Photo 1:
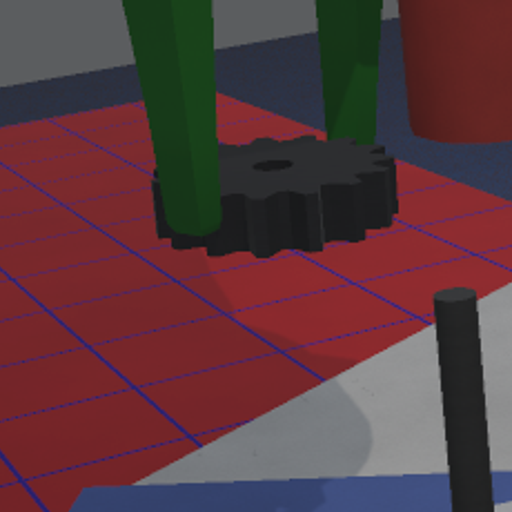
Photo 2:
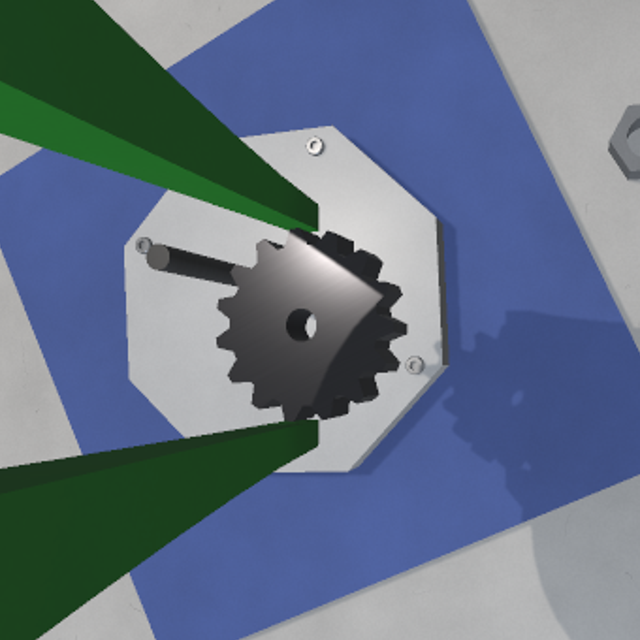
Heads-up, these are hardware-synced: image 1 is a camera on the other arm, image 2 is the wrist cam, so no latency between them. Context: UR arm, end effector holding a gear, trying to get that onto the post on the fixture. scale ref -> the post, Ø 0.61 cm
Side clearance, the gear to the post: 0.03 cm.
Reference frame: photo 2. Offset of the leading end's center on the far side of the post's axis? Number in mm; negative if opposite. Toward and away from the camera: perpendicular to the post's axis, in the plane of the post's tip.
-44
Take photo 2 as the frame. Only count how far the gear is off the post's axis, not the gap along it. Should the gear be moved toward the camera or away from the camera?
away from the camera
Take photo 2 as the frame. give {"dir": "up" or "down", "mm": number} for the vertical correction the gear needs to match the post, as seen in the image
{"dir": "up", "mm": 8}
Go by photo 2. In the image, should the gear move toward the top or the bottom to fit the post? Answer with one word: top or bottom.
top
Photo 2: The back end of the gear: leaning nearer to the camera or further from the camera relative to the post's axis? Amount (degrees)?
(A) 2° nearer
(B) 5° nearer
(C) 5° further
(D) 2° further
D
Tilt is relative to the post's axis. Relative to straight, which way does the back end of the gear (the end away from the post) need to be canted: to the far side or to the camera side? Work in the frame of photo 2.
Camera side
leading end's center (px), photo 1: (277, 220)
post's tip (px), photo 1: (454, 294)
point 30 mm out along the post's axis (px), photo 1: (436, 81)
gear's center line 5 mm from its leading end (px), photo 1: (274, 190)
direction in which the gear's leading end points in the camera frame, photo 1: [0.07, 0.95, 0.32]
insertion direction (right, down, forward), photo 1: [0.10, 0.95, 0.30]
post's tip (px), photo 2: (157, 256)
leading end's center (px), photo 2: (320, 327)
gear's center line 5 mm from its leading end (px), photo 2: (310, 326)
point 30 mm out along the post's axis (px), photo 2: (55, 232)
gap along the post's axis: 3 mm
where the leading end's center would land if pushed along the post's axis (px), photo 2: (326, 327)
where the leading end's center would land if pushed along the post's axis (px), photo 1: (279, 240)
